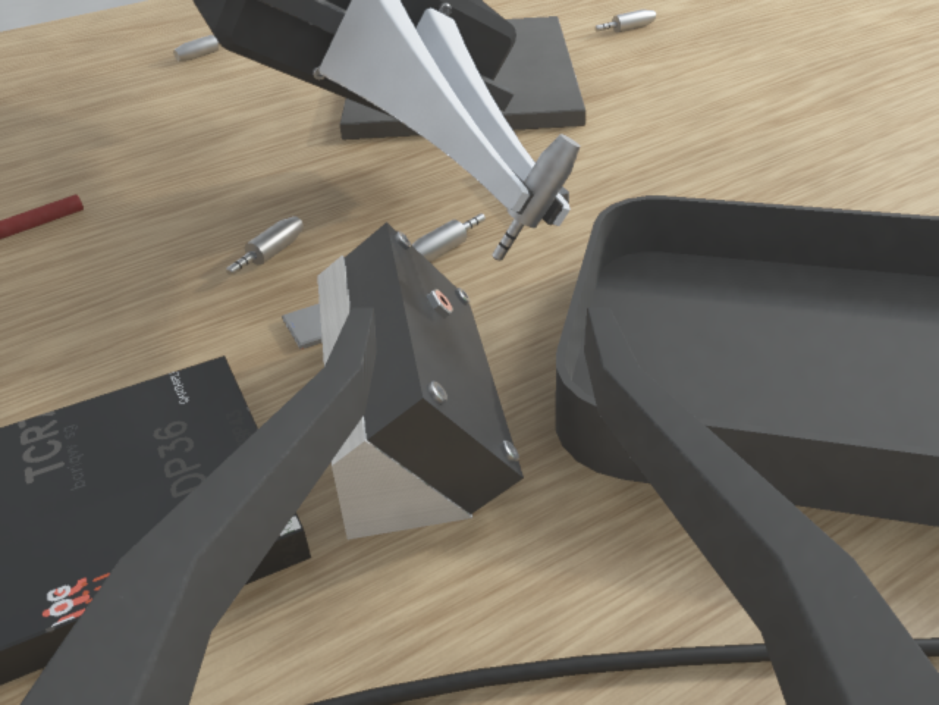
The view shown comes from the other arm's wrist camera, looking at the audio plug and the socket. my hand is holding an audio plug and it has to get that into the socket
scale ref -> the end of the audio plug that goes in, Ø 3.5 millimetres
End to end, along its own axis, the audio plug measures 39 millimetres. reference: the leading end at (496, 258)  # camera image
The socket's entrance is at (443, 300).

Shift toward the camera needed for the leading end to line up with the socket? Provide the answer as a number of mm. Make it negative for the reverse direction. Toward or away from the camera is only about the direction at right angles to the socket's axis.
0.0
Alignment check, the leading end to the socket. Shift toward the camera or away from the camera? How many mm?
0.0 mm
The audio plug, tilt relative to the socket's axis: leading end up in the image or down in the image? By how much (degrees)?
Down, 19°
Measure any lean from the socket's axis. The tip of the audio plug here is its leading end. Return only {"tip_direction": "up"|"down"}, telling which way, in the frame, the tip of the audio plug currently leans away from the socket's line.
{"tip_direction": "down"}
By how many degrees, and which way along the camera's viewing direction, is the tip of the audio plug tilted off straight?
7° away from the camera
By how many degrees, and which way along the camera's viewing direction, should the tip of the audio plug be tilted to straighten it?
7° toward the camera
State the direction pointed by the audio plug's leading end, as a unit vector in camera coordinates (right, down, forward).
[-0.50, 0.77, 0.40]
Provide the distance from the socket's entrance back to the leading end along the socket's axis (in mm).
20.2 mm
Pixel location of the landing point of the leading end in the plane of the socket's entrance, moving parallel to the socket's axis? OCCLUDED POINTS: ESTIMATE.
(443, 300)
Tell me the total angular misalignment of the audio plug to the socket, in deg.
20°
